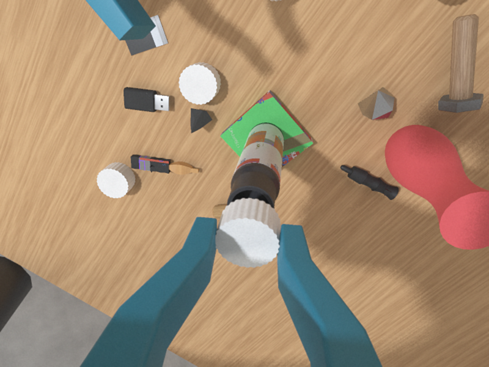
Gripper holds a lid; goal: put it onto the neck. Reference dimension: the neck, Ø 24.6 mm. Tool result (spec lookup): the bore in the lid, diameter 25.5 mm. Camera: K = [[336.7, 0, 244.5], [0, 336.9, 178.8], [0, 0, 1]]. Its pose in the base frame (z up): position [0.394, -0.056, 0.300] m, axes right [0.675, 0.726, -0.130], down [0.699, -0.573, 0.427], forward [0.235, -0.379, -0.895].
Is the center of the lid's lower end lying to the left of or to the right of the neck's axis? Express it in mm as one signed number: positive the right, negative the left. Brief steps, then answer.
Leading end at [250, 222], neck at [250, 207]
Gap along the axis ≈ 10.7 mm
Pushed straight on, it lands at [252, 211]
Its miss has a component of 3.4 px to the right
Scale that way ≈ 1.95 px/mm
Offset = 3.4 / 1.95 = 1.7 mm
So: +1.7
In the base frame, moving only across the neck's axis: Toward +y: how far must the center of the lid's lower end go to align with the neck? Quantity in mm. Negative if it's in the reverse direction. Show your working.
Move to the right ≈ -1.7 mm, along [0.80, 0.60, 0.00]
Move away from the viewer ≈ -2.0 mm, along [0.60, -0.80, 0.00]
y: -1.7 × 0.6 + -2.0 × -0.8 = 0.6 mm
So: +0.6
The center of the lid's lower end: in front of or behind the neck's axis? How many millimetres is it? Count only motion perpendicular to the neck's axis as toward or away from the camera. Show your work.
Leading end at [250, 222], neck at [250, 207]
Gap along the axis ≈ 10.7 mm
Pushed straight on, it lands at [252, 211]
Its miss has a component of 3.3 px away from the viewer
Scale that way ≈ 1.67 px/mm
Offset = 3.3 / 1.67 = 2.0 mm
So: behind, 2.0 mm
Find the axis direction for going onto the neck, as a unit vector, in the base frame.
[0.00, 0.00, -1.00]
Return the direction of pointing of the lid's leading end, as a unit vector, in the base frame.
[-0.08, 0.07, -0.99]
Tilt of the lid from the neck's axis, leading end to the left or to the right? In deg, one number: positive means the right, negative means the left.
-1
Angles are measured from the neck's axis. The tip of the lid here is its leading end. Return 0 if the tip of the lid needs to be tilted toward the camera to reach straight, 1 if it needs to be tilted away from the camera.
1
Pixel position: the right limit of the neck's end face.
[272, 212]
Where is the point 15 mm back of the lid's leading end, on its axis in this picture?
[246, 244]
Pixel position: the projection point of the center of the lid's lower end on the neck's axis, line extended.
[247, 218]
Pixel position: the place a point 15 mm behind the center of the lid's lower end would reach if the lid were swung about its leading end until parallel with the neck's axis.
[246, 241]
